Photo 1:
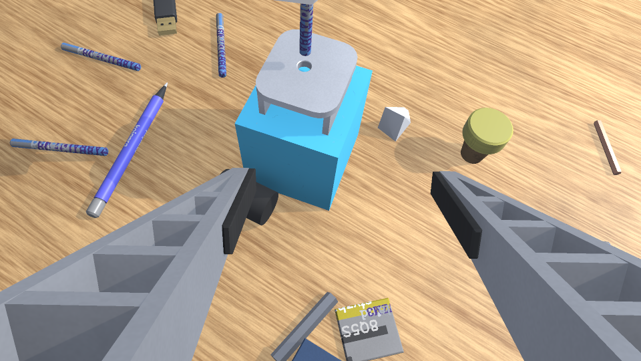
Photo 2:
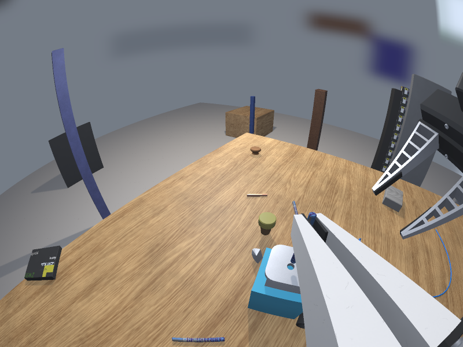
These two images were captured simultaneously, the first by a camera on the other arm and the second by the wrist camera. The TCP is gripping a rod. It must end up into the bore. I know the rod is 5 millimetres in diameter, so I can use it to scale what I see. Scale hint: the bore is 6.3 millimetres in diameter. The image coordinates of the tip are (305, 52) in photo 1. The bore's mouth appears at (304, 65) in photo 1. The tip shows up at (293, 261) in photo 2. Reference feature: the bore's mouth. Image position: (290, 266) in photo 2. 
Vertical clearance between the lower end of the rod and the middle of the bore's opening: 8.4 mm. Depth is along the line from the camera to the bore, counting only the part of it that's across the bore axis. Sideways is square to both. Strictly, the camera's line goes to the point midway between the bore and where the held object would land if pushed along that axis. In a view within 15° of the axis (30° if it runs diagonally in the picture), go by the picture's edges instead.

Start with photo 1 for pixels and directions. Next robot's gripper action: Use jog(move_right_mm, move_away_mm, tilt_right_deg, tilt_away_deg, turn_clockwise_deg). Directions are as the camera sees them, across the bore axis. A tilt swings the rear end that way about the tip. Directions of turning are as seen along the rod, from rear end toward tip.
jog(-0.2, 0.0, 0, 0, 0)
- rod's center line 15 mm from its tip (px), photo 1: (306, 26)
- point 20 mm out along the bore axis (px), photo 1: (305, 32)
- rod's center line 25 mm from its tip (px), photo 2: (301, 243)
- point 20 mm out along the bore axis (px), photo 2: (296, 254)
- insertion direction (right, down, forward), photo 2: [0.00, 0.84, 0.54]
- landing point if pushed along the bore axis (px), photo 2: (290, 266)
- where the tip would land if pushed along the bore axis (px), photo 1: (304, 66)
